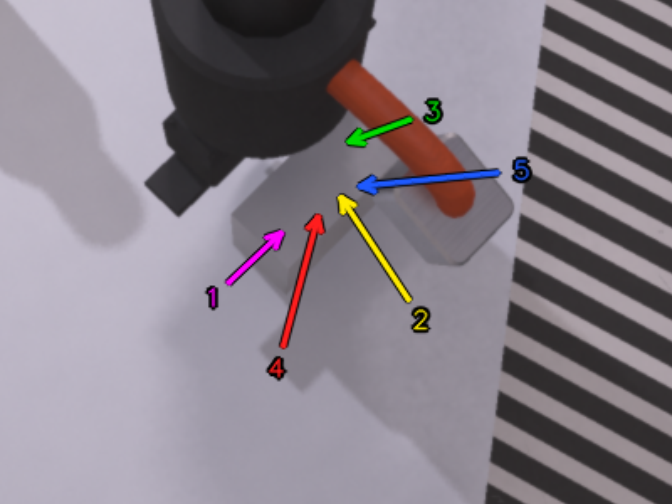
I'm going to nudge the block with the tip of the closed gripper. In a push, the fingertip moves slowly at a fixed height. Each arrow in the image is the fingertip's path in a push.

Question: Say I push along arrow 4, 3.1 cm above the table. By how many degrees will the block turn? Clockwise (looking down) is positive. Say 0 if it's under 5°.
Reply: 22
